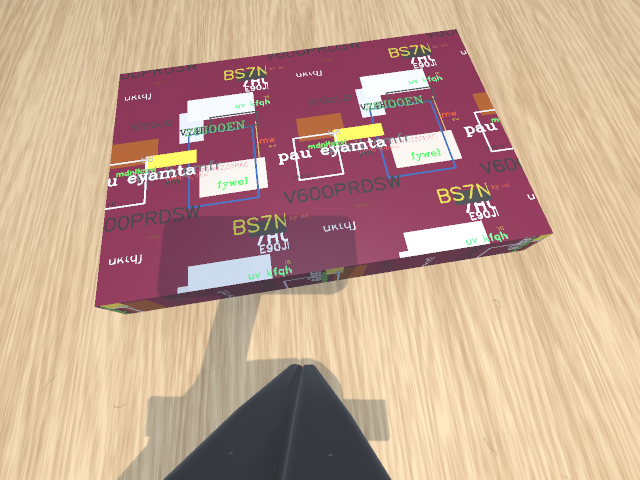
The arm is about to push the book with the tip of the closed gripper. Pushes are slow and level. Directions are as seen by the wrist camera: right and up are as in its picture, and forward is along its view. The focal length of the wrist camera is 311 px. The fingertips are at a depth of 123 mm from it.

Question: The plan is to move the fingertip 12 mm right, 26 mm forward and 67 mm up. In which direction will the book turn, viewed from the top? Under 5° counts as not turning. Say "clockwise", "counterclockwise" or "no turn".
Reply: counterclockwise

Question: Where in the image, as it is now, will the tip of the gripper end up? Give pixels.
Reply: [331, 206]

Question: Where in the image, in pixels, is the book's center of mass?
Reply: [309, 156]

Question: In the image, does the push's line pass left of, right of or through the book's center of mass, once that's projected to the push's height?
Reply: Right of it

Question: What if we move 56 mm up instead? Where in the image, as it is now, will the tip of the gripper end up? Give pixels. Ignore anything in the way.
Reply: [302, 228]

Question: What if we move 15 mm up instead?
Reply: [302, 330]
